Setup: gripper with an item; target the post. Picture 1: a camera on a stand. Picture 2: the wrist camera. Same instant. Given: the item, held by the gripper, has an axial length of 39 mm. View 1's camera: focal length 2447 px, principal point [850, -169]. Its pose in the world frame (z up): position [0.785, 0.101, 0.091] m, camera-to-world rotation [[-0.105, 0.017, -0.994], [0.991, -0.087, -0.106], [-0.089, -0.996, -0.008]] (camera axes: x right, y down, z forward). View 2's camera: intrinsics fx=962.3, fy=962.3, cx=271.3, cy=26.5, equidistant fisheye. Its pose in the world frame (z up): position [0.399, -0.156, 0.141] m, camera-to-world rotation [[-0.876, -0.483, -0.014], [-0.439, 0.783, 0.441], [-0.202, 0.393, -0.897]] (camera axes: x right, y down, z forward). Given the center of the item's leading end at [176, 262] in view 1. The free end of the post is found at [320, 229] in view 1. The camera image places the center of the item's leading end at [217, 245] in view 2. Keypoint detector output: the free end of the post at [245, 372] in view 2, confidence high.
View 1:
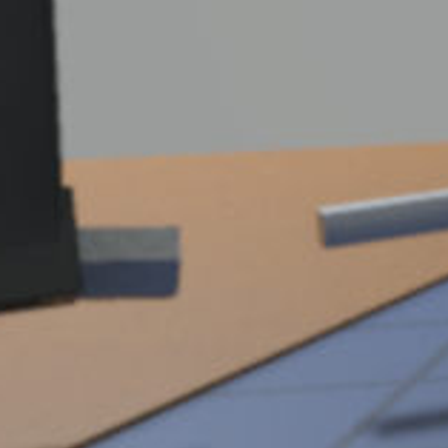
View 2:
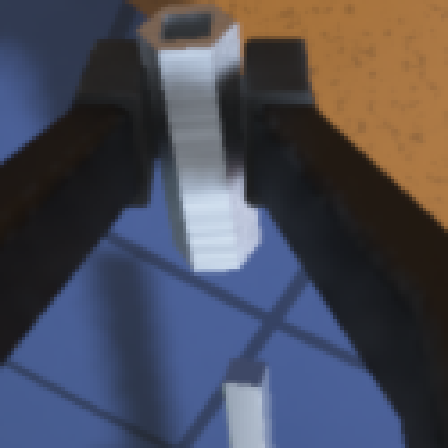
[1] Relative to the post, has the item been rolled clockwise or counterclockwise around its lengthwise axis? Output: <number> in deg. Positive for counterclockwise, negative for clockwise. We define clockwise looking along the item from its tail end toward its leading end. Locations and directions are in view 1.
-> +13

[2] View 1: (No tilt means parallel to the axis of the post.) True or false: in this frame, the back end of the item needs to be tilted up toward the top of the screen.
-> False

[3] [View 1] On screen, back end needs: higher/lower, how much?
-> Lower, 7°

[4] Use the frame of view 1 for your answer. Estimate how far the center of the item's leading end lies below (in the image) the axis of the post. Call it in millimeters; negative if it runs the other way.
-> +2

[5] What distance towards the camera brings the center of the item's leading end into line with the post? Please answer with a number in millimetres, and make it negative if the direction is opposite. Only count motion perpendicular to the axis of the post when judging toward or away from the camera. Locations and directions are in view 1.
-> -3

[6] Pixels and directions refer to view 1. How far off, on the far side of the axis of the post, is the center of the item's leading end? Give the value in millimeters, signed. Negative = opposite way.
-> -3
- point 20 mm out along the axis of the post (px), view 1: [203, 246]
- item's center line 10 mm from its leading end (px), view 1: [114, 263]
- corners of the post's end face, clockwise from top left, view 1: [315, 208], [322, 213], [326, 249], [318, 245]
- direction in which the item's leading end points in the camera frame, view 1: [0.92, 0.05, 0.39]
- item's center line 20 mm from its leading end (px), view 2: [202, 142]
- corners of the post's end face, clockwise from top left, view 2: [231, 357], [268, 361], [260, 387], [222, 382]
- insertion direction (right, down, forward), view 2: [0.05, 0.92, 0.39]
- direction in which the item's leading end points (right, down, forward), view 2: [0.07, 0.86, 0.51]
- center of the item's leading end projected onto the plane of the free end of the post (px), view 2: [228, 364]
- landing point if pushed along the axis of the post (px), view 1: [325, 240]
